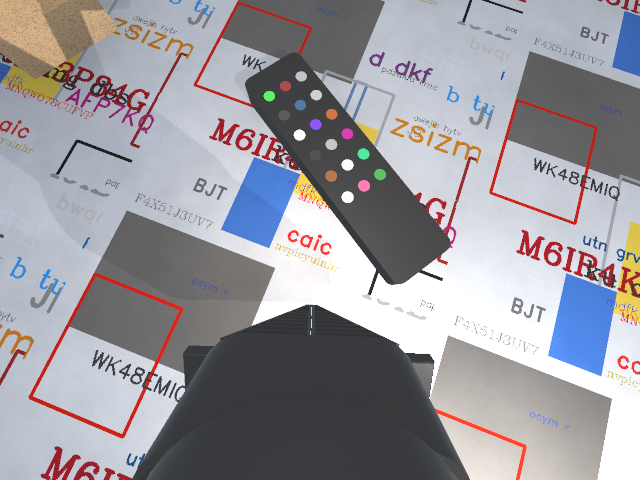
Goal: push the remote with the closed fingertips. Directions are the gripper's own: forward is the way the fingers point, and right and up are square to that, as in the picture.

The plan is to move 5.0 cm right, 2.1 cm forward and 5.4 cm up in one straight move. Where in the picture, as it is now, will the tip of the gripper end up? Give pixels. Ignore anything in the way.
(399, 213)

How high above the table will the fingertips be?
0.8 cm

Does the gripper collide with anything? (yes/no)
yes
